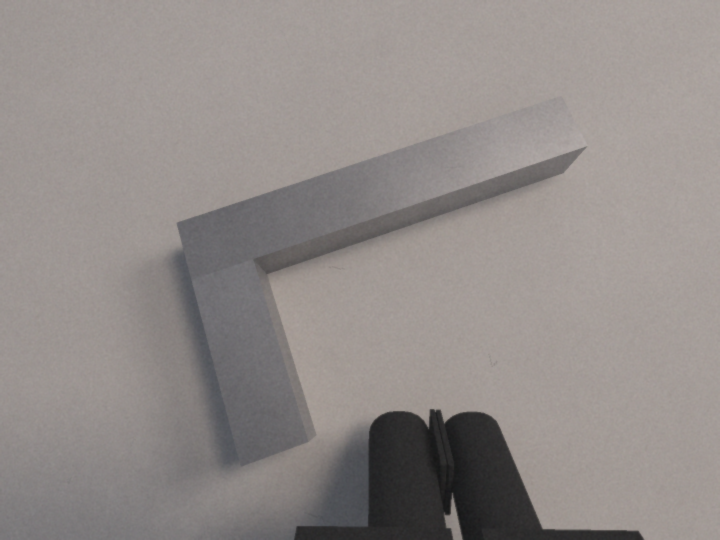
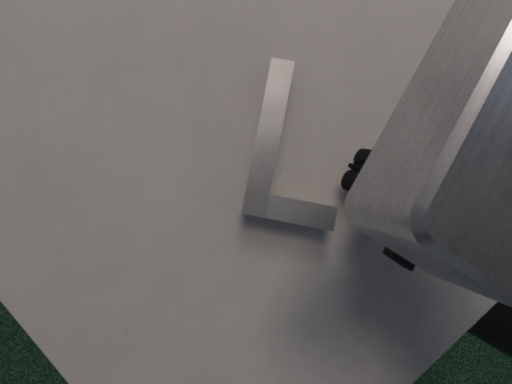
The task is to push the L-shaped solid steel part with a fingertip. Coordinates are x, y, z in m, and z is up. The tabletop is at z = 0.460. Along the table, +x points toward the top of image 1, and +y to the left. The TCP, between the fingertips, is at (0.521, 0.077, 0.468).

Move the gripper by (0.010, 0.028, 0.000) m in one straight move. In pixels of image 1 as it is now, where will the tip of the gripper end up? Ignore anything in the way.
(316, 386)

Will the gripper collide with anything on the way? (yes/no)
yes
